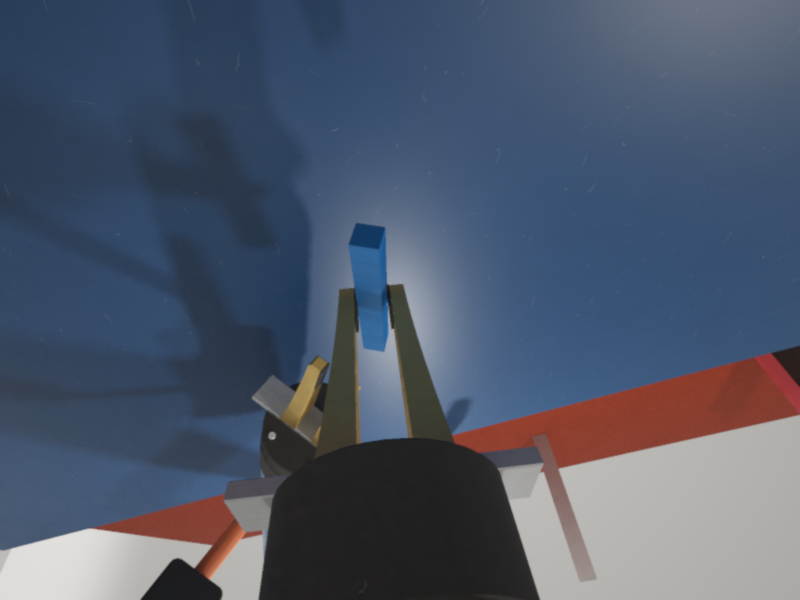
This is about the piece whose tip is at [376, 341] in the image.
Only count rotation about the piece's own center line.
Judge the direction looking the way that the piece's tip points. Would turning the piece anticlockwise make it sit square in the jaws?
yes
